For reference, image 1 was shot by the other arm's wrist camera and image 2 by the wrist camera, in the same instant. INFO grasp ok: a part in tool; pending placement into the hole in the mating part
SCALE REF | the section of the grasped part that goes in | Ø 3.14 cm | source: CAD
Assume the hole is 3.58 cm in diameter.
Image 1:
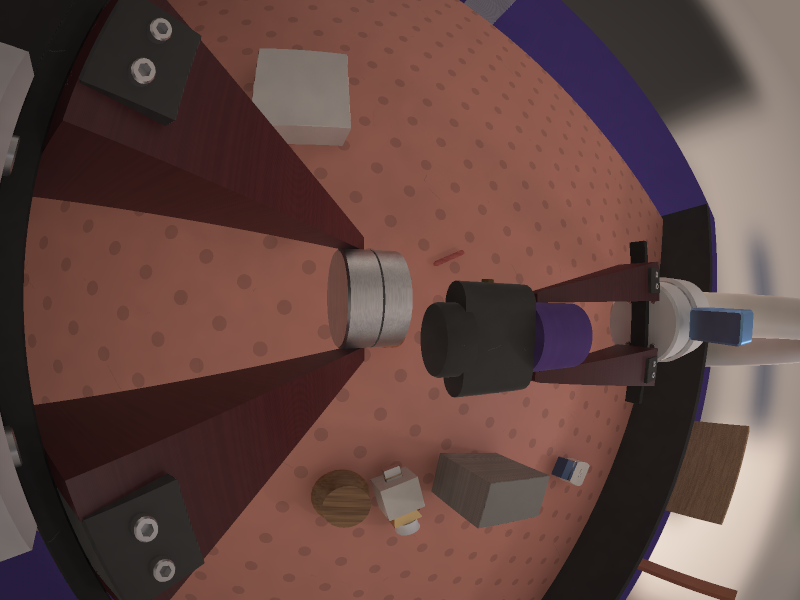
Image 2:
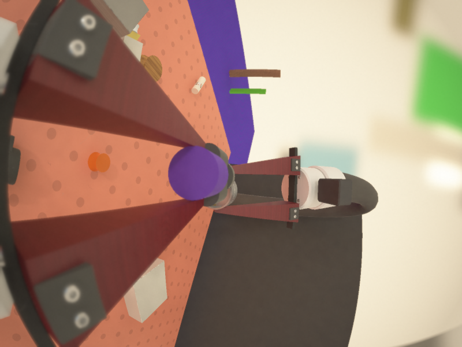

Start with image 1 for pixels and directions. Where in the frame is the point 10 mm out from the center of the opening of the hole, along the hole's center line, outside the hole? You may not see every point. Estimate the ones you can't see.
(413, 298)
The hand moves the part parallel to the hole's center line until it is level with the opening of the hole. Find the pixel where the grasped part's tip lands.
(402, 342)
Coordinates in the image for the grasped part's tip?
(432, 340)
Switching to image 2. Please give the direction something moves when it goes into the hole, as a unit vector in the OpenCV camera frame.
[0.28, 0.01, 0.96]
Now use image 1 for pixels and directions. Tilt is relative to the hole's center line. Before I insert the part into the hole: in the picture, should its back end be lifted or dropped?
Lifted
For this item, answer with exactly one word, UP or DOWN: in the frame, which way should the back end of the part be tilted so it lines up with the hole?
UP
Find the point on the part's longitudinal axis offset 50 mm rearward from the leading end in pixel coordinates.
(528, 337)
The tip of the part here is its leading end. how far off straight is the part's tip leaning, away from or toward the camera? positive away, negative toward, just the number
+7.1°
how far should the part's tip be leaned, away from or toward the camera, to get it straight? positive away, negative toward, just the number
-7.1°
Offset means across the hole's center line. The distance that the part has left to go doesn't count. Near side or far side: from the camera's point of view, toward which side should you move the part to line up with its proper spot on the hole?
Far side
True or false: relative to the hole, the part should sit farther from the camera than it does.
True
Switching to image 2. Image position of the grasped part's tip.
(219, 176)
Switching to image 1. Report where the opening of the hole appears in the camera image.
(392, 298)
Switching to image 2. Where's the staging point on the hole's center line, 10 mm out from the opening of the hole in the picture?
(210, 192)
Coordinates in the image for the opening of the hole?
(214, 191)
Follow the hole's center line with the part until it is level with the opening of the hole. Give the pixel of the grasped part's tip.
(223, 176)
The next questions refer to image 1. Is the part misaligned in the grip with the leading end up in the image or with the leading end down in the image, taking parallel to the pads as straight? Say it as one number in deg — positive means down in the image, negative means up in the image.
-1.8
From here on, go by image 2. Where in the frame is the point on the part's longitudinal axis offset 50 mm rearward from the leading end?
(205, 174)
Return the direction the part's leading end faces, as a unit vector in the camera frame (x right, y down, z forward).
[0.16, 0.04, 0.99]
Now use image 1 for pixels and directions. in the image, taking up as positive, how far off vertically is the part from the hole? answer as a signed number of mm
-18 mm
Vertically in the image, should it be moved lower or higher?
Higher
